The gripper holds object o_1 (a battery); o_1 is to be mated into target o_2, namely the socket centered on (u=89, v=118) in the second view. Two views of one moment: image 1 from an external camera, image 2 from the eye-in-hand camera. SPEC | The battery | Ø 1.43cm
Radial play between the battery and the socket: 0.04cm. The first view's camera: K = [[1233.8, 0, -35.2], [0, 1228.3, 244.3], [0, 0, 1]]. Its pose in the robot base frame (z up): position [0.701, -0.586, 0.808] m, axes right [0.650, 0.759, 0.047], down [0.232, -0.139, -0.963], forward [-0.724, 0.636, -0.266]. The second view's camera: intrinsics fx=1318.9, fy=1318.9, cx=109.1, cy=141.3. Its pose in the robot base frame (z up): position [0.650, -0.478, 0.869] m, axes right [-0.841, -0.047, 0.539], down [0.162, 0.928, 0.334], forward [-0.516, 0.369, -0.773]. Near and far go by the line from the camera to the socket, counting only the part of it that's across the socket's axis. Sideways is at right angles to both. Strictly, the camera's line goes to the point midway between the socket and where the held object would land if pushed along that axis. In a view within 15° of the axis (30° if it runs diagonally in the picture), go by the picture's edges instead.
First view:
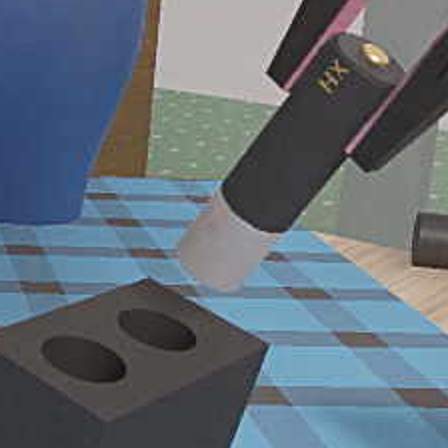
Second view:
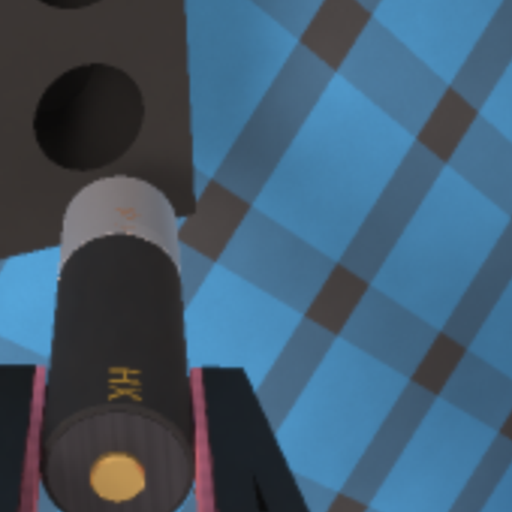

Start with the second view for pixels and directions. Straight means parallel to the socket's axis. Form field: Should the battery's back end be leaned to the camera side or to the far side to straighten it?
The back end should be leaned 12.6° to the far side.
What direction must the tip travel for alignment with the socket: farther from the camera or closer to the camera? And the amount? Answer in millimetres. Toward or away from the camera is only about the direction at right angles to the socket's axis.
8.6 mm closer
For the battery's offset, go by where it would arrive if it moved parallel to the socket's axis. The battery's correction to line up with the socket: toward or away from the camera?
Toward
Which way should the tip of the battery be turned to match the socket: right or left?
Left
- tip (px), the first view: (207, 265)
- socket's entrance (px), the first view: (157, 329)
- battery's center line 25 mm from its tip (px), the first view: (284, 169)
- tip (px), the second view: (119, 226)
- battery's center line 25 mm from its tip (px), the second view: (119, 329)
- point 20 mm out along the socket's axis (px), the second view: (142, 182)
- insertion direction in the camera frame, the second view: [-0.32, -0.39, 0.86]
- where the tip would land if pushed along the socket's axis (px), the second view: (91, 187)
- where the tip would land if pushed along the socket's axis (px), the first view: (188, 319)
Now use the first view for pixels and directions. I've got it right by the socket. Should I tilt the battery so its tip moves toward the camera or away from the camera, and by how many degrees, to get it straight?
Tip toward the camera, 11.7°
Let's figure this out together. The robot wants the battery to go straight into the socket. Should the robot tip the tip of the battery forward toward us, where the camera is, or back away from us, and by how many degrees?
Forward toward us, 11.7 degrees.
